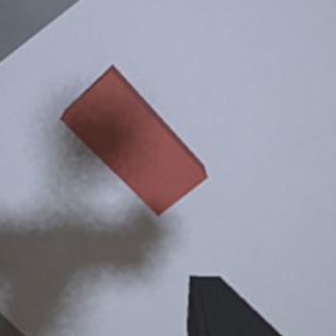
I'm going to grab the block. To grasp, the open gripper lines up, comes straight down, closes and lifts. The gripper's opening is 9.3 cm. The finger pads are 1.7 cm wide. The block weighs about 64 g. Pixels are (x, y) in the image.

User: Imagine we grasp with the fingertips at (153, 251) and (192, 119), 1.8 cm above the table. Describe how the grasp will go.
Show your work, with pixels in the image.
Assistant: Way in: clear.
The fingers overlap it by 0.3 cm from their tips.
They meet a corner or a slope.
That's too steep for friction to hold.
Answer: It slips out as the fingers close.
